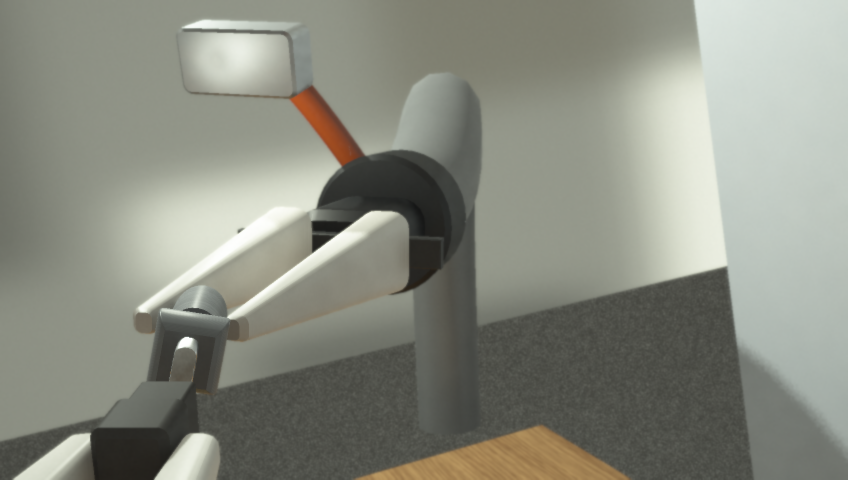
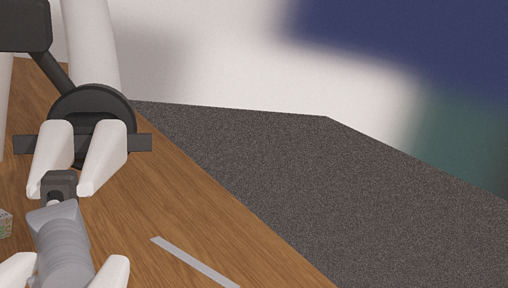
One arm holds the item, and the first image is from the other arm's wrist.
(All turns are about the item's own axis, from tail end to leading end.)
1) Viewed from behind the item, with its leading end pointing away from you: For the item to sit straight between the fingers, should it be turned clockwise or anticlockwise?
Clockwise
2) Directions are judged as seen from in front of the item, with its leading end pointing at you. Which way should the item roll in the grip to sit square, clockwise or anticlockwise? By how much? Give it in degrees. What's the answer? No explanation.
Anticlockwise, 11°
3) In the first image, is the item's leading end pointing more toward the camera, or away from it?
Toward
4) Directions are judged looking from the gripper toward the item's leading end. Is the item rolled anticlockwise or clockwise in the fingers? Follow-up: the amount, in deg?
Anticlockwise, 11°
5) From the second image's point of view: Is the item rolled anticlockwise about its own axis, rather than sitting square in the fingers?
Yes
